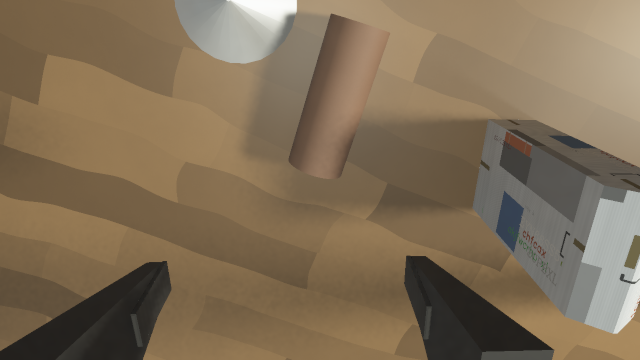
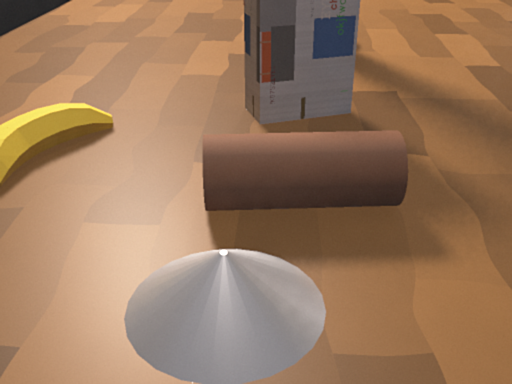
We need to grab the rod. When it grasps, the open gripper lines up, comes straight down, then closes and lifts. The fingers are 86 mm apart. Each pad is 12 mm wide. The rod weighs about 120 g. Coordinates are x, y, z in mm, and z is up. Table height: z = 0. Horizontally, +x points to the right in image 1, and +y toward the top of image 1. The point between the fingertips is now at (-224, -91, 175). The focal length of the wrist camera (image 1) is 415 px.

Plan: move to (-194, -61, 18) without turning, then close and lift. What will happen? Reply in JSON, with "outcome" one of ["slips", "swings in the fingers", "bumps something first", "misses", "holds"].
{"outcome": "holds"}
